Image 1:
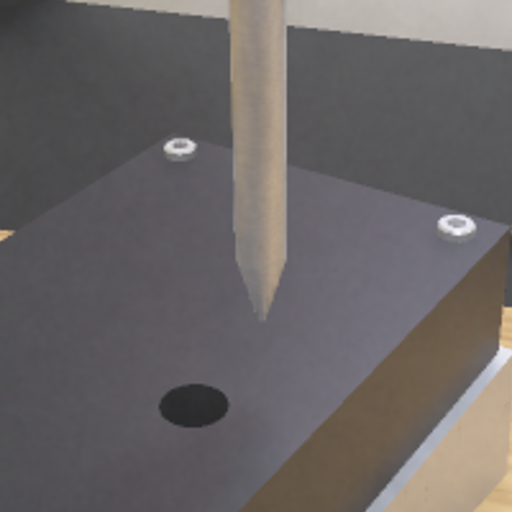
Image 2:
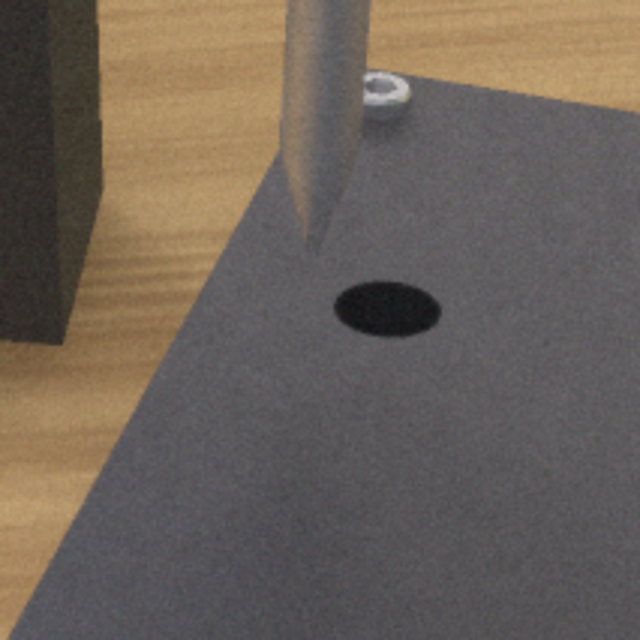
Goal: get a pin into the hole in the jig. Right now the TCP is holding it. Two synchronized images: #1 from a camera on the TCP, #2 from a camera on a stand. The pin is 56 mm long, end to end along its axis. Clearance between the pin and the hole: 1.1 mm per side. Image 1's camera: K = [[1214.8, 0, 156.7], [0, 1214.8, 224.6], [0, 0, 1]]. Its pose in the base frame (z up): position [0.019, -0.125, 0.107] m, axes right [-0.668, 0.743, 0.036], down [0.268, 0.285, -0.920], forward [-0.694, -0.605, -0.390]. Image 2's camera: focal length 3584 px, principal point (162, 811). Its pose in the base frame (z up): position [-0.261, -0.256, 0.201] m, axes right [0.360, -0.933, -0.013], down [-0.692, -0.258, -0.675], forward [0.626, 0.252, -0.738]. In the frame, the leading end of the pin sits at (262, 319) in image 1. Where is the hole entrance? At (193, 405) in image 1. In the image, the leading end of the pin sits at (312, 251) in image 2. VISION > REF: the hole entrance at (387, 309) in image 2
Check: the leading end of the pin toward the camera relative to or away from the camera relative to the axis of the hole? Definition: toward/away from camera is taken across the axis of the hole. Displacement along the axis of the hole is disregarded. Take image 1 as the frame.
away

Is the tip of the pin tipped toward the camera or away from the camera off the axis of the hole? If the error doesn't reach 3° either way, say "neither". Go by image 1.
neither
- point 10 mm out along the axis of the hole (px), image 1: (190, 330)
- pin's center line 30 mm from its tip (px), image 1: (258, 64)
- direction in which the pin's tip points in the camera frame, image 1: [0.05, 0.87, 0.50]
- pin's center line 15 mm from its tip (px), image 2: (325, 52)
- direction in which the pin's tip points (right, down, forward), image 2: [-0.03, 0.77, 0.63]
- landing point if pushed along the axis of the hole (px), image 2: (306, 355)
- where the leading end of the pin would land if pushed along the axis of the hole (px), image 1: (262, 380)

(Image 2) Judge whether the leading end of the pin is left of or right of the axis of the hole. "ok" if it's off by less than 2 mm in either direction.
left

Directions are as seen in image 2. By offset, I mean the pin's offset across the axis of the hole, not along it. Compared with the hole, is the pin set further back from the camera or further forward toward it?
Further forward

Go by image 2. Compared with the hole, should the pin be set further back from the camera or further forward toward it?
Further back
